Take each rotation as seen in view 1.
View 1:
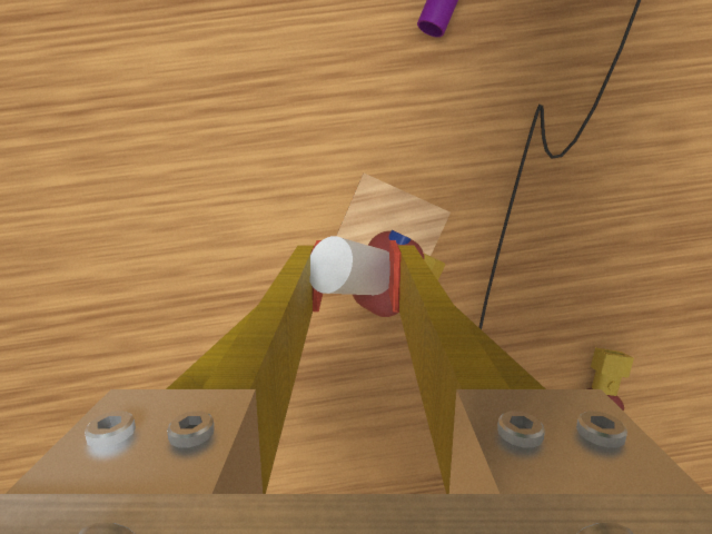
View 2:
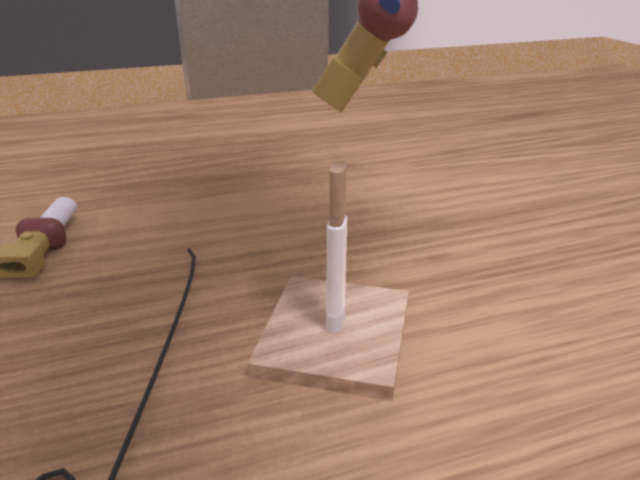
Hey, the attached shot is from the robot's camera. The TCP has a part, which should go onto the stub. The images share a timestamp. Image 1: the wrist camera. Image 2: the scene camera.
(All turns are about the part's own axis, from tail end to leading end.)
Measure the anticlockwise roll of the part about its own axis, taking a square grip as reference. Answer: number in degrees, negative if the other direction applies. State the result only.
-28
